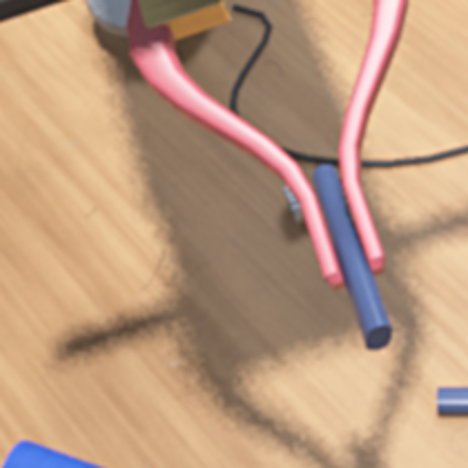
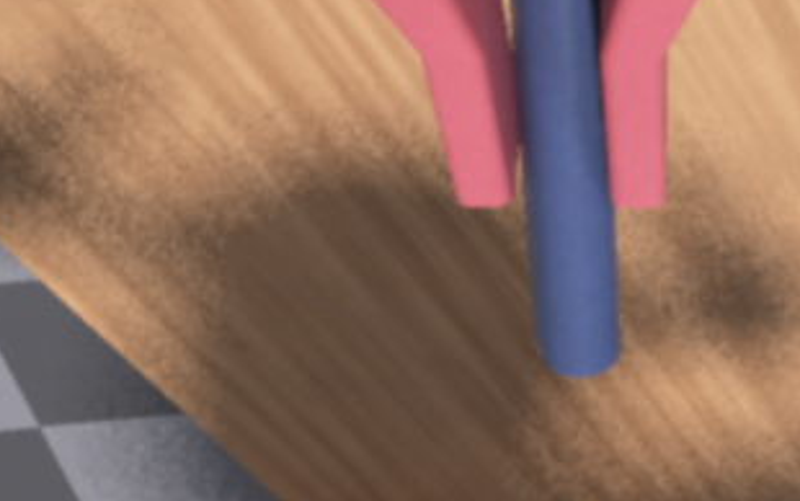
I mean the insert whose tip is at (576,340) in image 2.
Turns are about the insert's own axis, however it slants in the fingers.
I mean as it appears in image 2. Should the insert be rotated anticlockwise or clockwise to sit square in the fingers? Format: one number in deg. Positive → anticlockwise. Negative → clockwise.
-19
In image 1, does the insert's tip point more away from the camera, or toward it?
Toward
